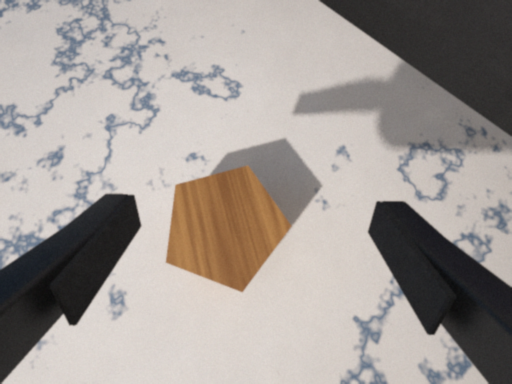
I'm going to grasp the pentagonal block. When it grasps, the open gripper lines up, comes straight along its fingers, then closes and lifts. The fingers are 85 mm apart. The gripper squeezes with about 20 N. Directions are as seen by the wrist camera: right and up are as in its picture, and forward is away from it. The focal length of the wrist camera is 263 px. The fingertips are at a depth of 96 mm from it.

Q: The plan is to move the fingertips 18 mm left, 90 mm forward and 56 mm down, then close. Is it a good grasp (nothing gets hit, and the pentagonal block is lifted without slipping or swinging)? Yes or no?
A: No

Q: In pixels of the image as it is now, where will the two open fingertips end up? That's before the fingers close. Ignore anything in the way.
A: (169, 281) and (289, 284)
